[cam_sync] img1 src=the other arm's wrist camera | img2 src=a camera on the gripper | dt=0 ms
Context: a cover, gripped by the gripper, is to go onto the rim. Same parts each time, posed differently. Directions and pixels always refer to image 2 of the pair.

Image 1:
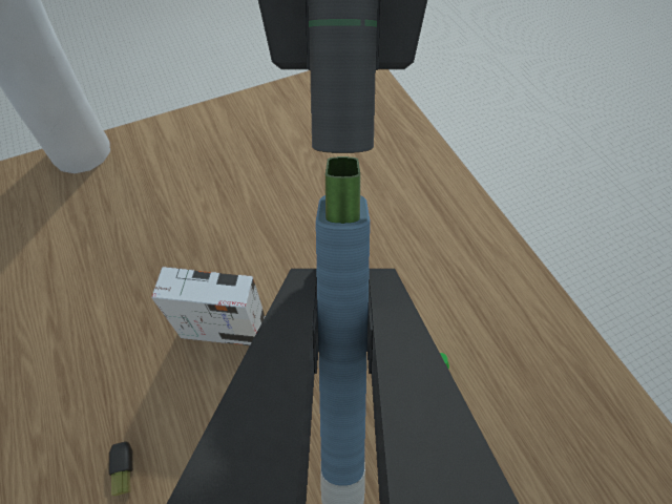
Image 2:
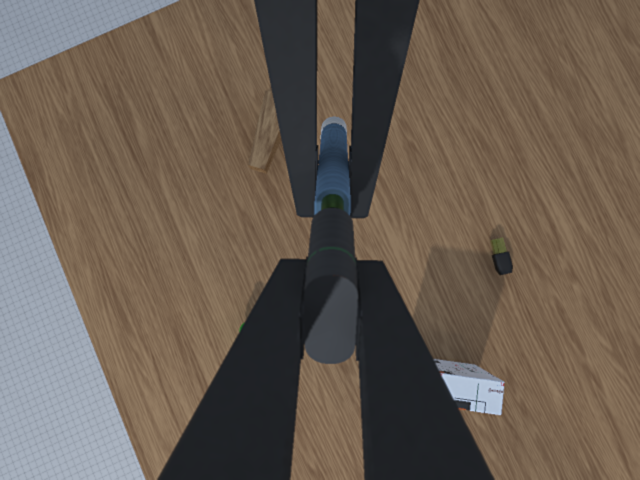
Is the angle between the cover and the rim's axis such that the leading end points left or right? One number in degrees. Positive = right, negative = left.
0
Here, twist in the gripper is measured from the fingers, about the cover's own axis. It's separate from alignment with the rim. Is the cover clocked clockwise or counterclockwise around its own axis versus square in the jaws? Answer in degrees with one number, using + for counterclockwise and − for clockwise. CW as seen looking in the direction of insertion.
0
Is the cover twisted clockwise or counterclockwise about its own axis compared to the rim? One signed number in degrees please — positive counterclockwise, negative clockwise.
0
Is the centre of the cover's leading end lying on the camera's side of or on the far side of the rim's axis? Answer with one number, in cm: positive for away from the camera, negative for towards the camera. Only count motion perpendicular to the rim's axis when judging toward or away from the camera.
0.00
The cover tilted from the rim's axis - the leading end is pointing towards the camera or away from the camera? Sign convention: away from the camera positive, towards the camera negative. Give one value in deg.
0
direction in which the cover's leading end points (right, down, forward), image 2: [0.02, -0.51, 0.86]

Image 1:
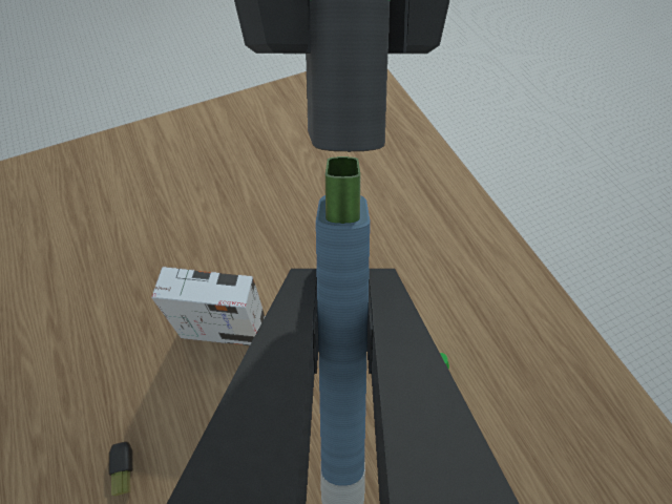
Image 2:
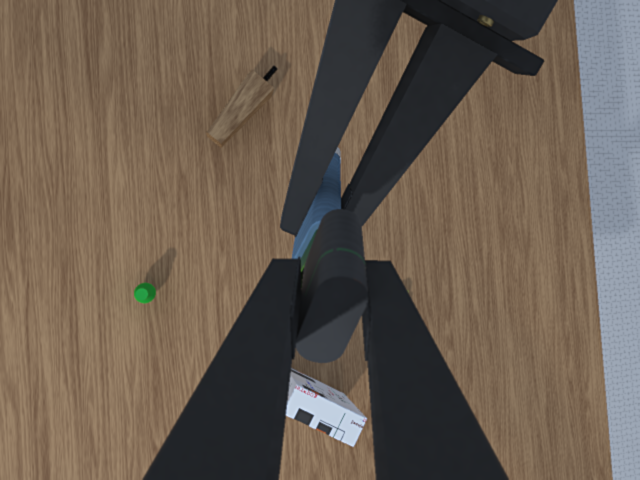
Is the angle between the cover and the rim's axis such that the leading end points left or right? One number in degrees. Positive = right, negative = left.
0
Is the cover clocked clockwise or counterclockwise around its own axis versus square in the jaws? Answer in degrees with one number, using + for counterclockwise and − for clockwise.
-18
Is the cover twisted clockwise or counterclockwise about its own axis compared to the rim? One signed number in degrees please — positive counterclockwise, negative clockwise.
7
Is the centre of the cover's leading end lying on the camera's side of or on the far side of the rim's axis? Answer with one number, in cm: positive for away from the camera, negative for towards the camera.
-1.31
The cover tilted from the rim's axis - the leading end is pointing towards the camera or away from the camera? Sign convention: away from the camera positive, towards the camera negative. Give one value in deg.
0
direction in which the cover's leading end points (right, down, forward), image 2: [0.02, -0.51, 0.86]
